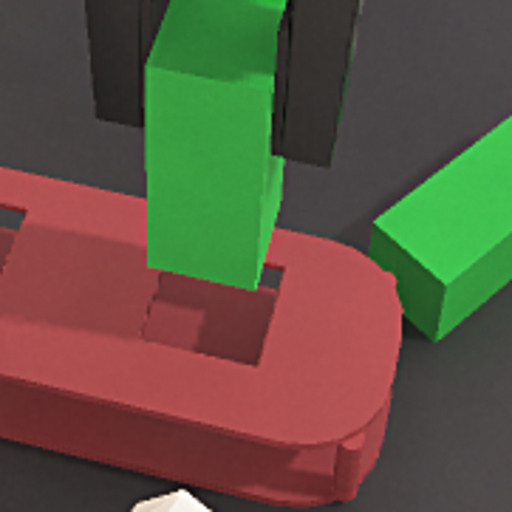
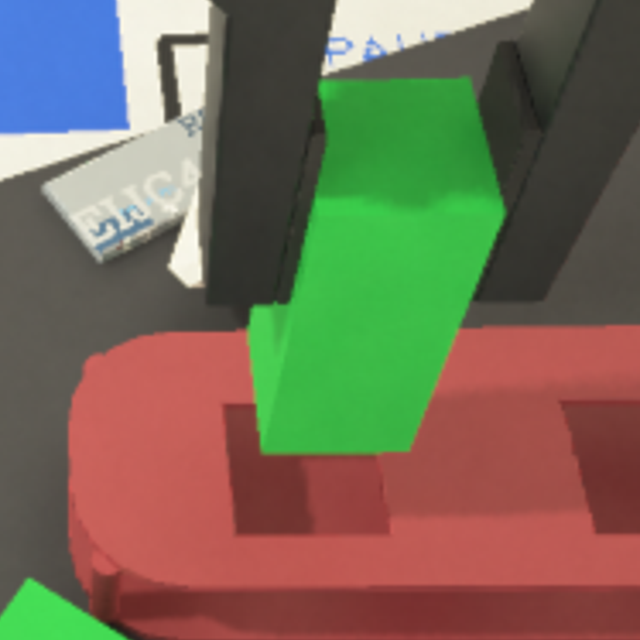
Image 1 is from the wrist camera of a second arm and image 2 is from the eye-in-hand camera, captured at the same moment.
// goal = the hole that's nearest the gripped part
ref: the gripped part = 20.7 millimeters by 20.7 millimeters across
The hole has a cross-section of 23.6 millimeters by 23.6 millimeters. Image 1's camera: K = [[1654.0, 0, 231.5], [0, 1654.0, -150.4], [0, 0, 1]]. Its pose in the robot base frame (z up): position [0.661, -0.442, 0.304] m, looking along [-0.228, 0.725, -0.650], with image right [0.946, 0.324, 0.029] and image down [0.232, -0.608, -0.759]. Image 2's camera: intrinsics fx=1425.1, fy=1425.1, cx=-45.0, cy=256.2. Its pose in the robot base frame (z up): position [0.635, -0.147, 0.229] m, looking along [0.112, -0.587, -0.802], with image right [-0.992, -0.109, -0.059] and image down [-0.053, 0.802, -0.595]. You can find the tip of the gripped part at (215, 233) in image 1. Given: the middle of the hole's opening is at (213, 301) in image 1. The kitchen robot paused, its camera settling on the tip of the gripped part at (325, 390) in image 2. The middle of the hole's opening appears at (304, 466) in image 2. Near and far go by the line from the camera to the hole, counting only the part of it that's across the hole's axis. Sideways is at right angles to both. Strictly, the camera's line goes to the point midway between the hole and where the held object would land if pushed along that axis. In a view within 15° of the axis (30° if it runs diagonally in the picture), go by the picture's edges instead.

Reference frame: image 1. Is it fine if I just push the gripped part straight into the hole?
Yes. It's lined up and straight, so push it straight in.
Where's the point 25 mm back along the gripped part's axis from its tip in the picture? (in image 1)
(218, 148)
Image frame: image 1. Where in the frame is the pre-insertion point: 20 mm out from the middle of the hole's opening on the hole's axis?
(215, 239)
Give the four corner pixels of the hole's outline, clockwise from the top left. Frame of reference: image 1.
(171, 240), (284, 265), (257, 365), (138, 338)
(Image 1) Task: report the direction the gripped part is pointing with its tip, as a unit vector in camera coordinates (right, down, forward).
[-0.03, 0.76, 0.65]
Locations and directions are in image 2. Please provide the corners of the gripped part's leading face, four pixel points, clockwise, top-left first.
(247, 333), (385, 331), (408, 452), (261, 453)
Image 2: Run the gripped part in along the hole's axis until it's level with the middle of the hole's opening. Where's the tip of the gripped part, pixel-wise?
(304, 463)
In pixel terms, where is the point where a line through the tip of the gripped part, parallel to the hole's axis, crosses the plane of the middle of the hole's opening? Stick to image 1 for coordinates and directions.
(212, 303)
